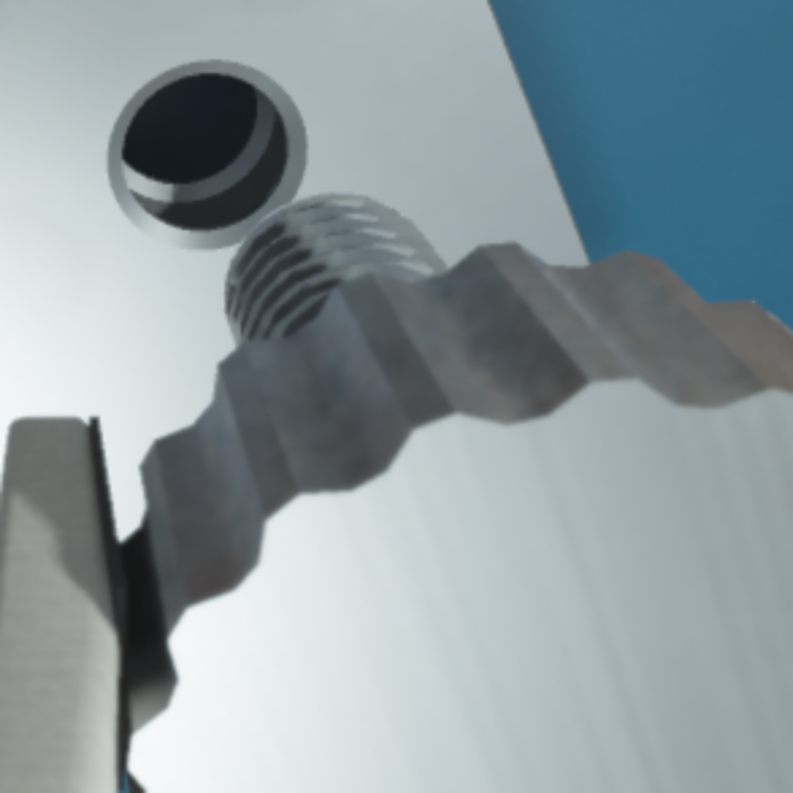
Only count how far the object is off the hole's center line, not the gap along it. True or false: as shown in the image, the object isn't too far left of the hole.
True

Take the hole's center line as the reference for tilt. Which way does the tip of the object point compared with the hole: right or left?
Right

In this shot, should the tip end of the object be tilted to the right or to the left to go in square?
It should be tilted to the left.

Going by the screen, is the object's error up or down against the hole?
The error is up on the screen.

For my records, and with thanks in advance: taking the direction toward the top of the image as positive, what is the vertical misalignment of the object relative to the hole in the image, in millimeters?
+1.4 mm
